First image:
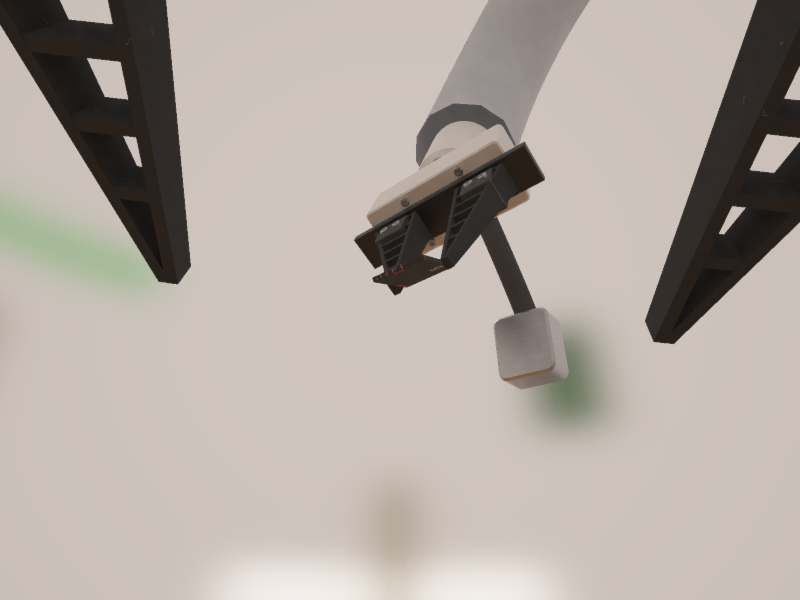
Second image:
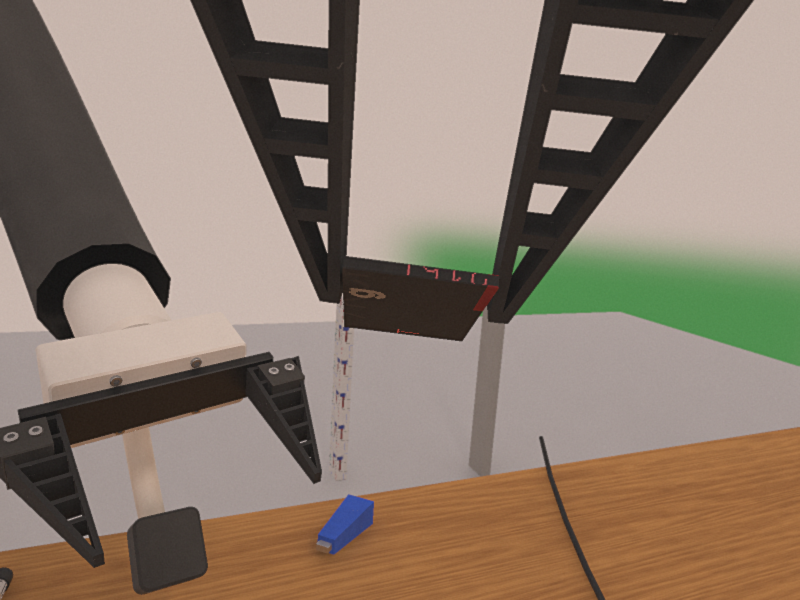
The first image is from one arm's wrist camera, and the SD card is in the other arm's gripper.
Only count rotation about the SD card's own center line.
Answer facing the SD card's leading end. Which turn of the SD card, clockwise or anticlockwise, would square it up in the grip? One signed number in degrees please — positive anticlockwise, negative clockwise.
+1

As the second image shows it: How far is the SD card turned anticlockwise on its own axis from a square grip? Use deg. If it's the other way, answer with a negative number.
+1

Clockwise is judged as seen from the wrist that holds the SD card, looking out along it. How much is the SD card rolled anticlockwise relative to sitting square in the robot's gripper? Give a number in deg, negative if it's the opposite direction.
+1
